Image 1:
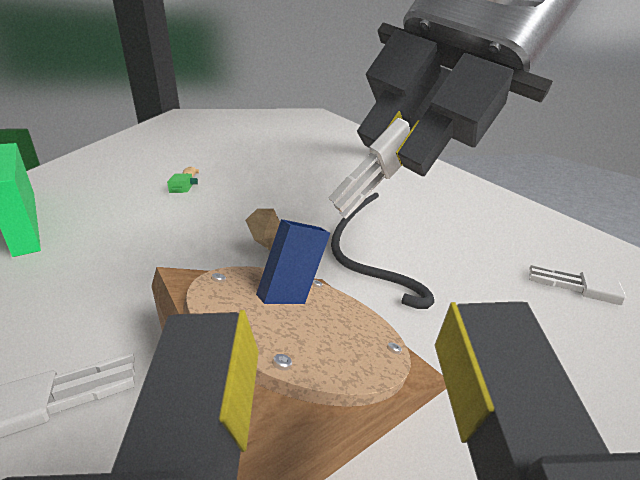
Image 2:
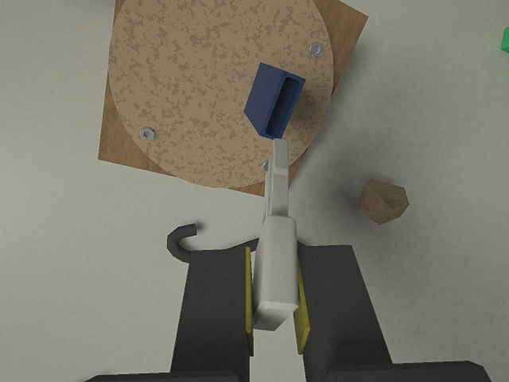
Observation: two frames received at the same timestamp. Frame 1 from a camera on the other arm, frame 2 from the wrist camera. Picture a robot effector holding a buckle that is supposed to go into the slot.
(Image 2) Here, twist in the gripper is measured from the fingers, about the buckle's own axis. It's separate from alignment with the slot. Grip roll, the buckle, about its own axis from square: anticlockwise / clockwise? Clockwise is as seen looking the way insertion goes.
clockwise
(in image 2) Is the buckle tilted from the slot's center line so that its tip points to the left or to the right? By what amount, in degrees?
right, 14°
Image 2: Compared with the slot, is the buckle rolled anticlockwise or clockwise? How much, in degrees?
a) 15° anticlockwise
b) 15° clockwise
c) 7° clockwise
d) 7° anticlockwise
a
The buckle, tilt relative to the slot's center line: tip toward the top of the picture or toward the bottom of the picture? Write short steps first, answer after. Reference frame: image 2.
Tip at (276, 158)
30 mm back along its center line: (273, 239)
If it were straight, that would be at (309, 207)
The difference has a component of 36.7 px toward the bottom of the picture
At about 3.22 px/mm, that's 36.7 / 3.22 = 11.4 mm
Its tail end leans asin(11.4 / 30) = 22° that way, so its tip points toward the top of the picture
Final answer: up
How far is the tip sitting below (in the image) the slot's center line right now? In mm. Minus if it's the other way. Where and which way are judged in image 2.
13.7
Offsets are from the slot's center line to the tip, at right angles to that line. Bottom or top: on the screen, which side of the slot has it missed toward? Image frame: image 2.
bottom
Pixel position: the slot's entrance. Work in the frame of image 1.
(306, 226)
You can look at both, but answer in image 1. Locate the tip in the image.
(337, 208)
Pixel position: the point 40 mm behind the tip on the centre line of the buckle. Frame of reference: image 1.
(393, 148)
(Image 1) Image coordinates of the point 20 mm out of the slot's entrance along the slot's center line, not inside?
(321, 184)
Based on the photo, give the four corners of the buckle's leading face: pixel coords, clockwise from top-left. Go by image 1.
(327, 197), (334, 202), (345, 219), (340, 214)
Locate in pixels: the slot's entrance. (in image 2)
(281, 108)
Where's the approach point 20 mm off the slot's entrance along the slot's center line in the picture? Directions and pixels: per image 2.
(301, 124)
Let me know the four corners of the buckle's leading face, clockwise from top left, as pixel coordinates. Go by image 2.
(274, 138), (288, 140), (277, 175), (265, 174)
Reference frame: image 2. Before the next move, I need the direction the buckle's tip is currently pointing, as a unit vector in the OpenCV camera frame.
[0.07, -0.78, 0.62]
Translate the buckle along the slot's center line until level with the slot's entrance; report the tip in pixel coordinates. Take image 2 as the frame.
(268, 146)
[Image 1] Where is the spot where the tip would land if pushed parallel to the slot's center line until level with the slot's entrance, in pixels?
(329, 230)
